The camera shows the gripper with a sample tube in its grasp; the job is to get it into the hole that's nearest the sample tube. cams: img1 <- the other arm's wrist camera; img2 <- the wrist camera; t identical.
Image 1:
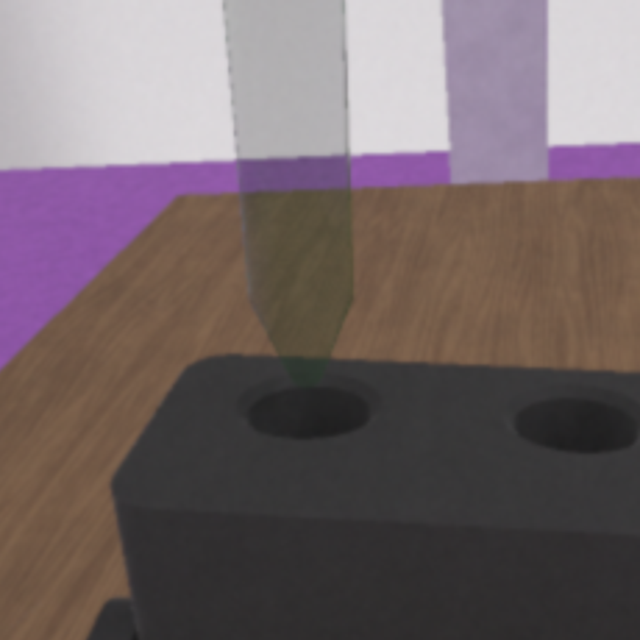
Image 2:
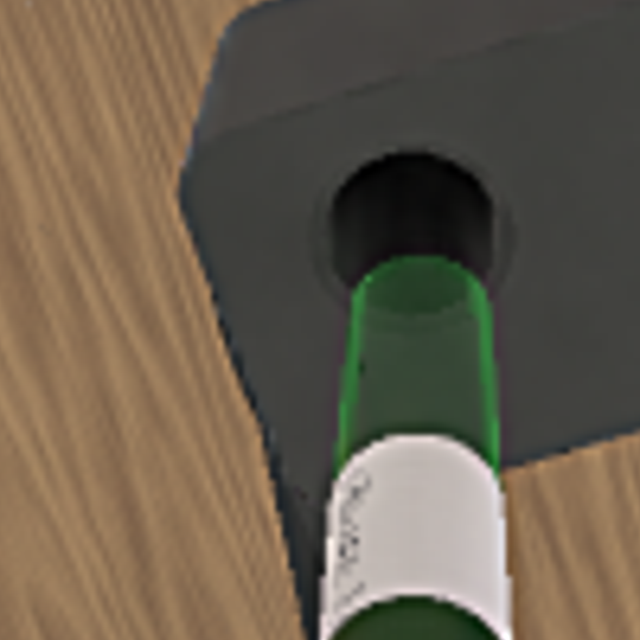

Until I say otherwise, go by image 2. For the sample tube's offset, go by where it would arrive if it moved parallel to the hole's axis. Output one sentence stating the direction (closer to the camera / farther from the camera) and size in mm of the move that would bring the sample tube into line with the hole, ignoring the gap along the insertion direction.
Move it 1.4 mm closer to the camera.
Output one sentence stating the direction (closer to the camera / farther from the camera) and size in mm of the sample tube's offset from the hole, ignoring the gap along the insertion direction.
The sample tube is 1.4 mm farther from the camera.
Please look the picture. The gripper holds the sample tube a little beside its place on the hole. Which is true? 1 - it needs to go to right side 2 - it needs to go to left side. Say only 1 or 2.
2
